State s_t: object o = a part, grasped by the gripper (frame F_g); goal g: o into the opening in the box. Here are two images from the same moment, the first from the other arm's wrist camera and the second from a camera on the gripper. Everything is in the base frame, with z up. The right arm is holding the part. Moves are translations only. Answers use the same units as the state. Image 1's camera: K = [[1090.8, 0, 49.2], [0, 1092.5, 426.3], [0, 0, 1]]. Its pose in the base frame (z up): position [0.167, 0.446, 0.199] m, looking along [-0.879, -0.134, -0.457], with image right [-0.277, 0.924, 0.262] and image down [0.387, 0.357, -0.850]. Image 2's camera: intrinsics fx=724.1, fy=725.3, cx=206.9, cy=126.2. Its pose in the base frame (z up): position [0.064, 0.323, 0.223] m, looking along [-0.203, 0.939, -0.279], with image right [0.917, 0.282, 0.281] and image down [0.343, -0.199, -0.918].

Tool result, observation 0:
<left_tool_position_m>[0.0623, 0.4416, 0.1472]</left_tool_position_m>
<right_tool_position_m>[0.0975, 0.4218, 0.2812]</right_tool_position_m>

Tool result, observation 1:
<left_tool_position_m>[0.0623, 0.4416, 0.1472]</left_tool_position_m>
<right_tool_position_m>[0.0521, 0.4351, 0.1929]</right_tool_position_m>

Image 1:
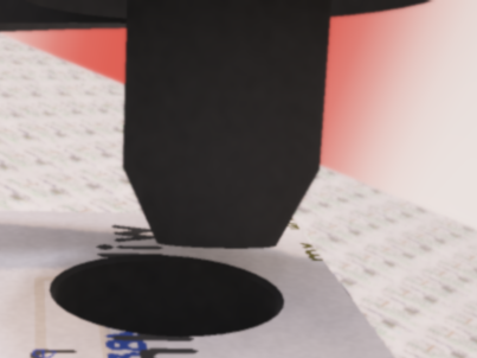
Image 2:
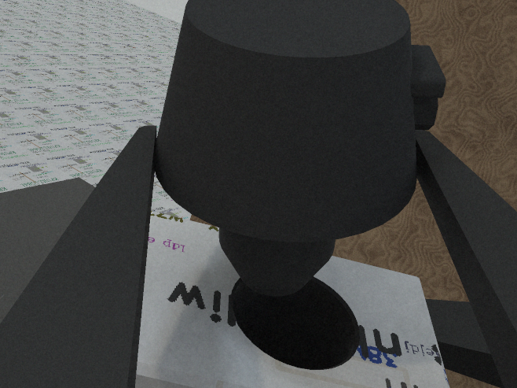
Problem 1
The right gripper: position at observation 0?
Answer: [0.0975, 0.4218, 0.2812]
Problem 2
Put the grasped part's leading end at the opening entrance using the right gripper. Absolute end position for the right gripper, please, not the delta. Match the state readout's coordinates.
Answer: [0.0582, 0.4324, 0.1884]
